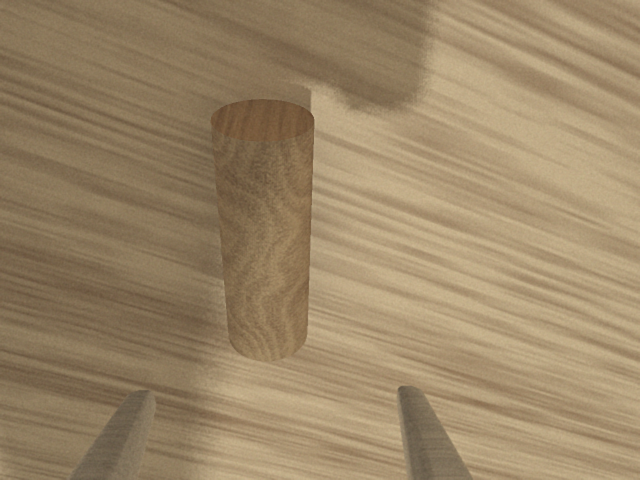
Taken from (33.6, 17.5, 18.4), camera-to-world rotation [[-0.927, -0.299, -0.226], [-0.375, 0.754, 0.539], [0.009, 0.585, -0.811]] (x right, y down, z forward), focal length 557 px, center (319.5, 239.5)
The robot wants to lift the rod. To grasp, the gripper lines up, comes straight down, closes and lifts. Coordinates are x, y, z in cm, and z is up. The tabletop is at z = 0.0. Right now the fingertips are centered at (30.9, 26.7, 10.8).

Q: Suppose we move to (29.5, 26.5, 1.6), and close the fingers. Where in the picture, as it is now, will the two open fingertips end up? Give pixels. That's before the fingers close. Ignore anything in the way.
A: (255, 189) and (401, 186)

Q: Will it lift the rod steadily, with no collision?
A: No
